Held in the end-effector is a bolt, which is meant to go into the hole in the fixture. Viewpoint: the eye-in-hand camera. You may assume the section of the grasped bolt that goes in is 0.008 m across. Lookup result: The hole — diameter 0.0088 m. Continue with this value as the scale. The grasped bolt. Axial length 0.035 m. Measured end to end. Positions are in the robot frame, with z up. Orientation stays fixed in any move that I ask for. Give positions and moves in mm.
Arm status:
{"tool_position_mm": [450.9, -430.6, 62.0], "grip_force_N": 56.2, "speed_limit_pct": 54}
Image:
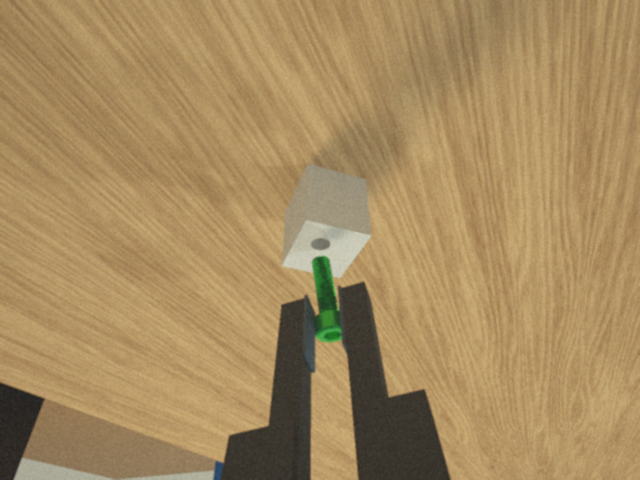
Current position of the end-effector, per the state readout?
[450.9, -430.6, 62.0]

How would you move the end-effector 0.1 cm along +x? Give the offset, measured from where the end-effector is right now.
[1.0, 0.0, 0.0]

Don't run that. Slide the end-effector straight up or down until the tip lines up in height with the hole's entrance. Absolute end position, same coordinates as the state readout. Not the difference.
[450.9, -430.6, 53.4]
